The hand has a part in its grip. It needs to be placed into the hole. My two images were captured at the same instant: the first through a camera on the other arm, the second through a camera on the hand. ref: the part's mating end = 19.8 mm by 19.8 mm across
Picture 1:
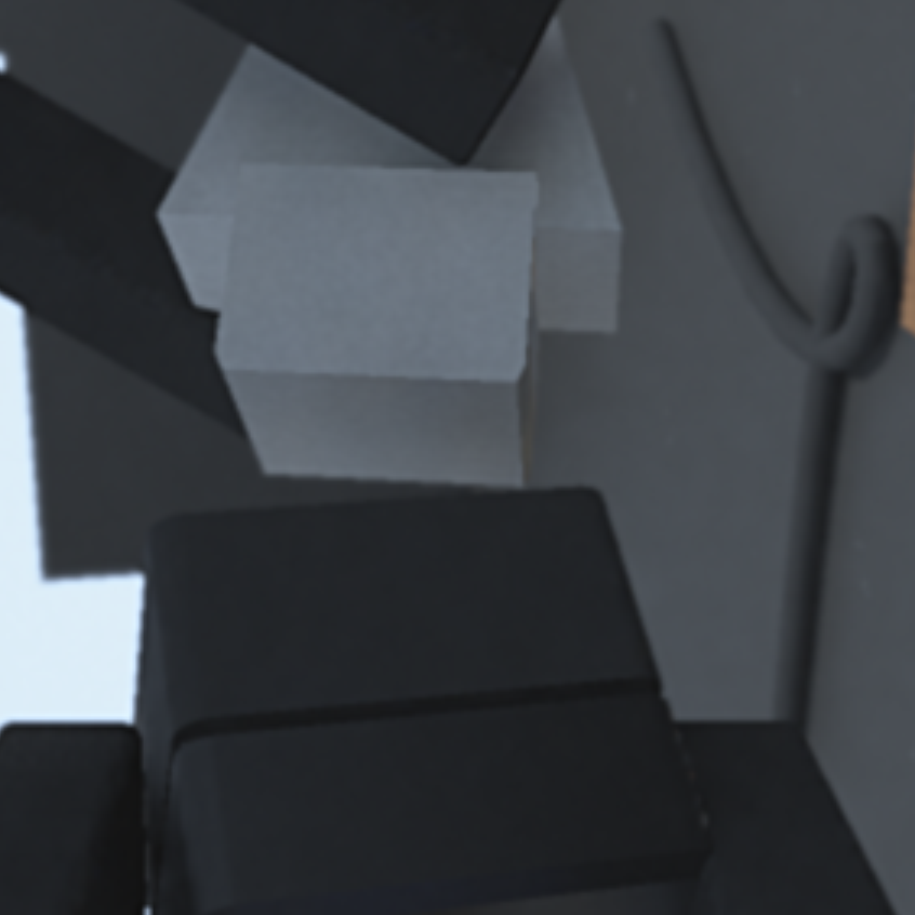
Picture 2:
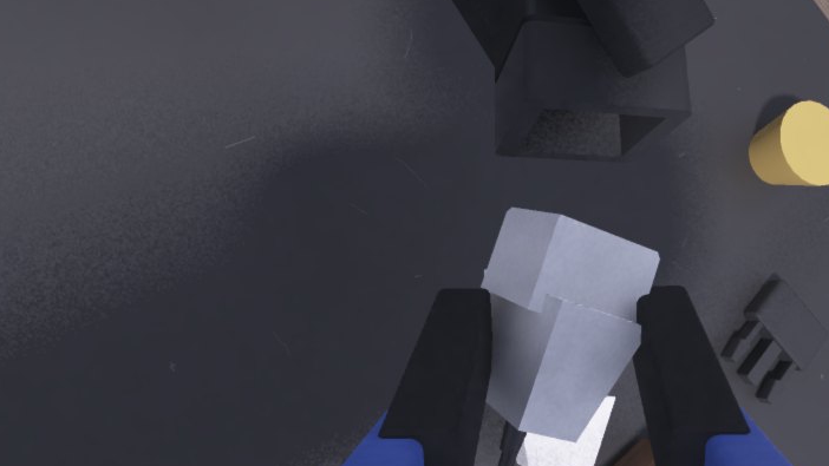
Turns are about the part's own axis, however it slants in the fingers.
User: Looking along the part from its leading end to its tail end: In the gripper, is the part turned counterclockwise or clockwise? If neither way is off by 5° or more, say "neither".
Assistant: Counterclockwise

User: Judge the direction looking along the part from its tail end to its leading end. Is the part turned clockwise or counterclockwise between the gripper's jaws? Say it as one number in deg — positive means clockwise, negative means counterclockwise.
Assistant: 28.7

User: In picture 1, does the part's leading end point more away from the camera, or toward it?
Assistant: Toward

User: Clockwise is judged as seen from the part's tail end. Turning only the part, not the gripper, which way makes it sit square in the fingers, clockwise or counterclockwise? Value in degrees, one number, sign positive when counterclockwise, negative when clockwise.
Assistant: 28.7
